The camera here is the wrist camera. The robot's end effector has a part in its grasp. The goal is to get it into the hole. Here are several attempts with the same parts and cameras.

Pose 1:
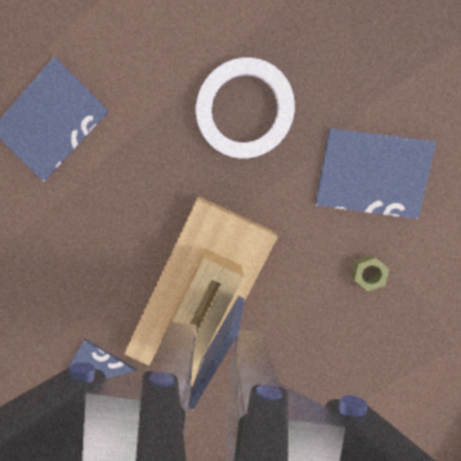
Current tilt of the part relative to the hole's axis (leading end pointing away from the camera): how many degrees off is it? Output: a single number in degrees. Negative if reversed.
+2
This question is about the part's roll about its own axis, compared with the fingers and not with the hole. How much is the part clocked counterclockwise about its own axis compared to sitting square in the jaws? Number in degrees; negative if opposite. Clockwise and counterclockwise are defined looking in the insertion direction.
-22
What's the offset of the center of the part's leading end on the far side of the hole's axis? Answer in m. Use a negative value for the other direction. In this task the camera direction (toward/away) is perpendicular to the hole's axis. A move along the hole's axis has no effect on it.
+0.0034
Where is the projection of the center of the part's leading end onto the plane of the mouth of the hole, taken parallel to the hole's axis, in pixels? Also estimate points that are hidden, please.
(222, 329)

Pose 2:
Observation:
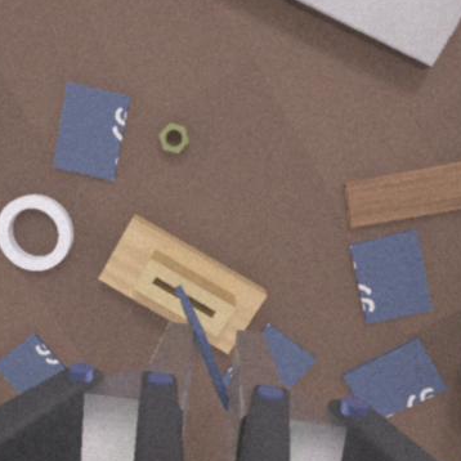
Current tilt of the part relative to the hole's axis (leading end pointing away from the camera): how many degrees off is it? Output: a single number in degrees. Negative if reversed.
0
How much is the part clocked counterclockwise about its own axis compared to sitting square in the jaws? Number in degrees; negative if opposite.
+24
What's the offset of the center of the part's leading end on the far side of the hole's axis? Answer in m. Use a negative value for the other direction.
-0.0036
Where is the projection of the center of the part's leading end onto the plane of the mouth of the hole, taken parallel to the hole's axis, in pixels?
(195, 290)

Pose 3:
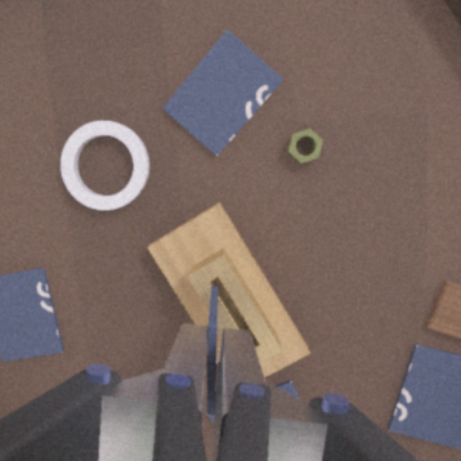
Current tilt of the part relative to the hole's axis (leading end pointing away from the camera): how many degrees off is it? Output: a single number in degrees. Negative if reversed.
-4
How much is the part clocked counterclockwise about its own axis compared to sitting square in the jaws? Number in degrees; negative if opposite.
+5
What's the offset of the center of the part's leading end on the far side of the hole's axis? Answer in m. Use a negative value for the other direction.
+0.0024
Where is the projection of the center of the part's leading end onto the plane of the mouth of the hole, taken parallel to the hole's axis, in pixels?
(214, 319)

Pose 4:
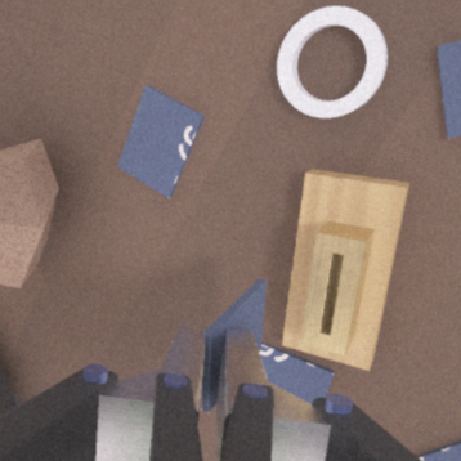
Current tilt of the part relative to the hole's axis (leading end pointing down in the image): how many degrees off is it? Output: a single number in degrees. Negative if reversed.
-7
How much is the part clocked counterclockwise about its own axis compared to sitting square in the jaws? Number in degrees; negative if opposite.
+5
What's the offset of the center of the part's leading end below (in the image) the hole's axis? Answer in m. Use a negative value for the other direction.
+0.0070
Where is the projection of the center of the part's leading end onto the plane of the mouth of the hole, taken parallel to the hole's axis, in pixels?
(269, 305)

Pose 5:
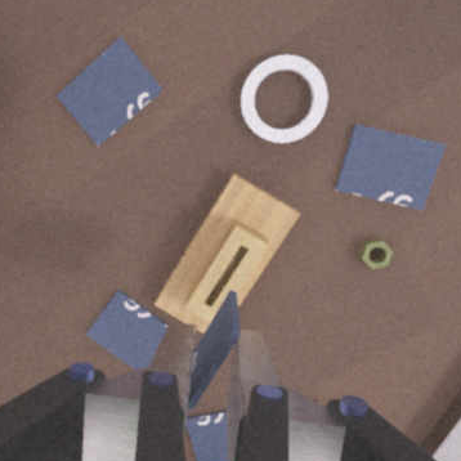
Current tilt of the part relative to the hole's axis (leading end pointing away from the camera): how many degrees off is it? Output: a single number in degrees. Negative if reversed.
0
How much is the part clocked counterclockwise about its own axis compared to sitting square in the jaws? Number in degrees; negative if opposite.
-24
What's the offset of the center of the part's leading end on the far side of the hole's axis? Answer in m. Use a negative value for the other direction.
+0.0062
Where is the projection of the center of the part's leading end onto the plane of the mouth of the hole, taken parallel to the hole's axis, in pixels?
(215, 293)

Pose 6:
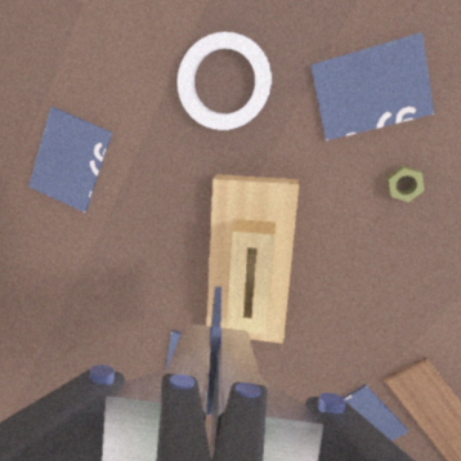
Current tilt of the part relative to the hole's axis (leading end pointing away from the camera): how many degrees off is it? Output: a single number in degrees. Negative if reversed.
+8
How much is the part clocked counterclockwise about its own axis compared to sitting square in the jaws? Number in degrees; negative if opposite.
0
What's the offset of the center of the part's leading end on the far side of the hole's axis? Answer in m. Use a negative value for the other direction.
+0.0081
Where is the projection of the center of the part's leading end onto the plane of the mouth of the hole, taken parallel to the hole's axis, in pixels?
(222, 299)

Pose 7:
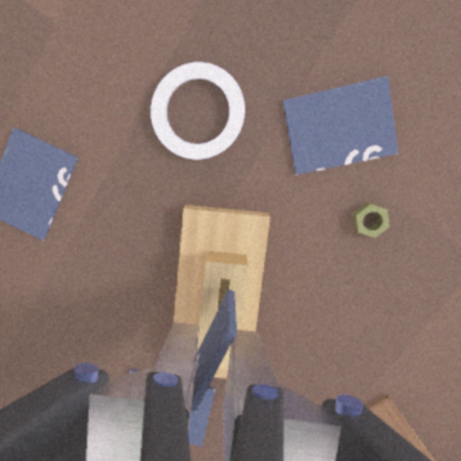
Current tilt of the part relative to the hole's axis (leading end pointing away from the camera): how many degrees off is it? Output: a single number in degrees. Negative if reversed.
0
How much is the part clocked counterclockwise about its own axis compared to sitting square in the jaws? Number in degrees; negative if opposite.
-19
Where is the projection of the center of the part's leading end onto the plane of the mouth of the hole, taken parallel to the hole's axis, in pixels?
(214, 316)
